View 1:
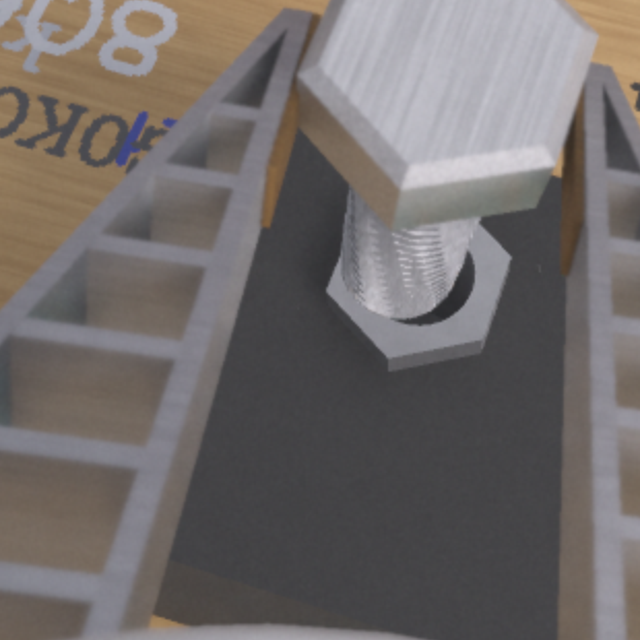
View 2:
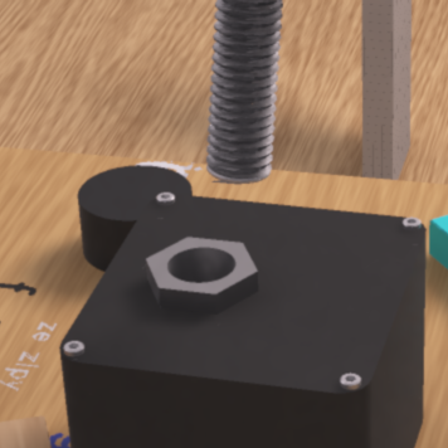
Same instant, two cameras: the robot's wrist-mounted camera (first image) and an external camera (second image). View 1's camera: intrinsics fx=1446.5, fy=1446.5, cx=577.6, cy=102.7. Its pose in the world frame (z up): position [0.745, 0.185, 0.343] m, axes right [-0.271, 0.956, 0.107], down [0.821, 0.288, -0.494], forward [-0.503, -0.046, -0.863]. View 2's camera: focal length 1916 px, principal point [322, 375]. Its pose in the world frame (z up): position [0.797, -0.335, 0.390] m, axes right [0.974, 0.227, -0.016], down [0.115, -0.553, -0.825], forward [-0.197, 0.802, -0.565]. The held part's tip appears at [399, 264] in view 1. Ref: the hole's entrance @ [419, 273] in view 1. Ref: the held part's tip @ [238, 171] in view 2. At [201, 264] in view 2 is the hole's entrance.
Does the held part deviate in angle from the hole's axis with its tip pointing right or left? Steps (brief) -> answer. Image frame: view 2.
Tip at [238, 171]
50 mm back along its center line: [248, 11]
If it were straight, that would be at [231, 15]
The difference has a component of 18.0 px right
At about 3.5 px/mm, that's 18.0 / 3.5 = 5.1 mm
Its back end leans asin(5.1 / 50) = 6° that way, so its tip points left
Answer: left
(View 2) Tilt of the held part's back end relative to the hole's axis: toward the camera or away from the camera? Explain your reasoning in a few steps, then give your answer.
Tip at [238, 171]
50 mm back along its center line: [248, 11]
If it were straight, that would be at [231, 15]
The difference has a component of 5.5 px away from the camera
At about 1.43 px/mm, that's 5.5 / 1.43 = 3.8 mm
Its back end leans asin(3.8 / 50) = 4° that way, so its tip points toward the camera
Answer: away
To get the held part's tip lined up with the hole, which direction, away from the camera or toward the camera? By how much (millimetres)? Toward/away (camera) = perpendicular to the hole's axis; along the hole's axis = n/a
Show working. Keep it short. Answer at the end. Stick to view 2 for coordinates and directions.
View 2: tip at [238, 171], hole at [201, 264]
View 1: tip at [399, 264], hole at [419, 273]
Let g be the gap along the axis, d the offset away from view 2's camera, and s the offset to the right in view 2
s ≈ 12.8 mm
In view 2 it looks 27.3 mm out along the axis: 0.86 g + 0.51 d - 0.01 s = 27.3
In view 1 it looks -3.5 mm across the axis (right is positive): 1.0 d = -3.5
Solving: g = 34.0 mm, d = -3.5 mm
Answer: away, 3.5 mm
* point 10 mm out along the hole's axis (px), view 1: [420, 252]
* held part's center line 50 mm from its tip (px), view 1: [426, 155]
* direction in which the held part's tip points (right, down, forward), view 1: [-0.19, 0.40, 0.90]
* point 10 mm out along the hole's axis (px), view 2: [199, 237]
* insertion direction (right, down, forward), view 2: [0.02, 0.83, 0.56]
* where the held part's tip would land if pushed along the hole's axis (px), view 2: [242, 268]
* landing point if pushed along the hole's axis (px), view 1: [399, 335]
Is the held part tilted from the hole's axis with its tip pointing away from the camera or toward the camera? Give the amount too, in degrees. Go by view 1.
away, 6°
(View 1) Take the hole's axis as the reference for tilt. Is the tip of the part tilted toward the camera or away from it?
away
